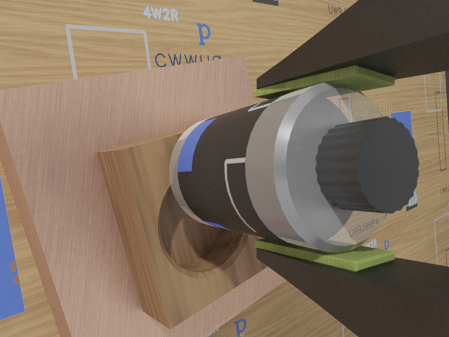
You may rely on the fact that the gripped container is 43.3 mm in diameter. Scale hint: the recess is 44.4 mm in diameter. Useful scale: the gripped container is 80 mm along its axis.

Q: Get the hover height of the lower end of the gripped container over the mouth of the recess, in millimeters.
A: 6 mm
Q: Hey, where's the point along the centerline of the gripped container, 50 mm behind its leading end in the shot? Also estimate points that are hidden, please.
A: (299, 168)
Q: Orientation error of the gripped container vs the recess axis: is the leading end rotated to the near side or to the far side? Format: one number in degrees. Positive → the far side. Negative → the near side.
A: 8.6
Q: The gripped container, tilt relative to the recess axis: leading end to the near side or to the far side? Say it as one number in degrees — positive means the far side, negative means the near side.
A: 8.6
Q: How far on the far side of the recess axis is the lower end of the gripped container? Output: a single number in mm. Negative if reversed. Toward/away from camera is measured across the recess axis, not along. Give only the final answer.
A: -3
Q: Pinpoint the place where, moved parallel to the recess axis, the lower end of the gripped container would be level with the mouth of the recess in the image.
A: (208, 171)
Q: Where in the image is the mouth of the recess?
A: (209, 220)
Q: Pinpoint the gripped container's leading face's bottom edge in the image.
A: (212, 220)
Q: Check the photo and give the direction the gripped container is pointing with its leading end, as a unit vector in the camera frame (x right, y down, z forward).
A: [-0.50, 0.03, 0.87]
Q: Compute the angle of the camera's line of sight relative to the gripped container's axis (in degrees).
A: 28.8°
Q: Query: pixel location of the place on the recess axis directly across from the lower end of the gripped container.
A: (218, 221)
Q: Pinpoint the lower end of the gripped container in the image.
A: (217, 171)
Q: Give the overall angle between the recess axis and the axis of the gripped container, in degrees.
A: 8.6°
